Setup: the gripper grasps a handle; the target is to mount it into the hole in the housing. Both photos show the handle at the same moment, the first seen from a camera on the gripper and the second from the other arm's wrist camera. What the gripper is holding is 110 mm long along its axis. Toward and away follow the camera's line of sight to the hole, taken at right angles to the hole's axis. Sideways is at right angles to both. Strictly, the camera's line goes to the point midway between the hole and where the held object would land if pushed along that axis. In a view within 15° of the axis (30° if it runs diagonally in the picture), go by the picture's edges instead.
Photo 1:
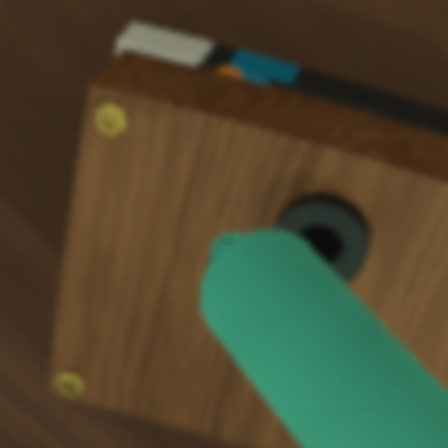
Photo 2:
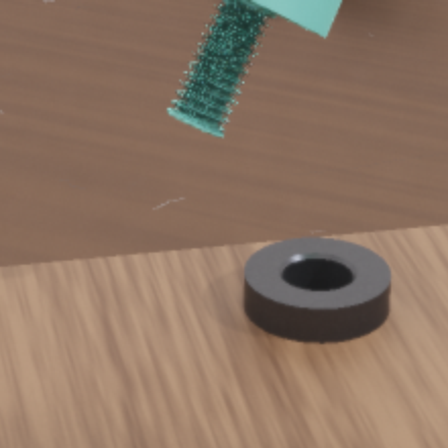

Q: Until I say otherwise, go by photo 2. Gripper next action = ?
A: Tilt the handle's rear end 24° left and 21° to the near side, pivoting on its tip. Move the handle 16 mm right and 2 mm to the near side. Then slide it straight in.
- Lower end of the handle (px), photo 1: (229, 251)
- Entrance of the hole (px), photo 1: (318, 247)
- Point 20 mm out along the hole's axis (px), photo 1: (302, 301)
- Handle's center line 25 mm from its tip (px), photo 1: (278, 308)
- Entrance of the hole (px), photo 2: (317, 271)
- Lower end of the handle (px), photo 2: (194, 125)
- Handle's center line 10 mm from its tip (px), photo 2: (226, 51)
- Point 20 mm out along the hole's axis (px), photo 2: (322, 130)
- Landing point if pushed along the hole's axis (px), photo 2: (196, 261)
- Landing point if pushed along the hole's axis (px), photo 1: (251, 201)
